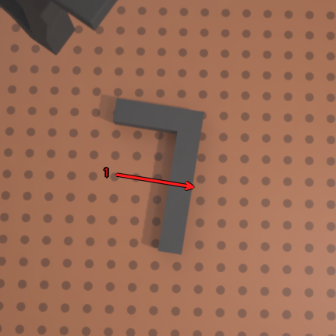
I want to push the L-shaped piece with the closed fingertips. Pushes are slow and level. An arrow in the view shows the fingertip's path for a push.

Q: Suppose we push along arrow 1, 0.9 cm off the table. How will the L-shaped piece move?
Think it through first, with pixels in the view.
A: The push goes from (117, 174) to (192, 186).
In the view, it goes mostly right.
The center of mass is at (170, 160).
The push's line passes below the center of mass.
Pushing right, below the center of mass, turns it counterclockwise.
Answer: It slides, and turns counterclockwise by about 25° (seen from above).
